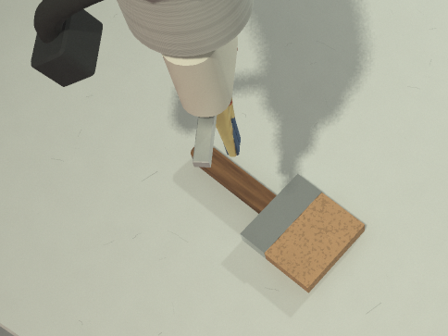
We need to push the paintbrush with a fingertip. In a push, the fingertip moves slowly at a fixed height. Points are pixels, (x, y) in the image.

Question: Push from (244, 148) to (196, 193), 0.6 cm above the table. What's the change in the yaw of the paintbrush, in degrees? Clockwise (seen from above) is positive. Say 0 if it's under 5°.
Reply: -27
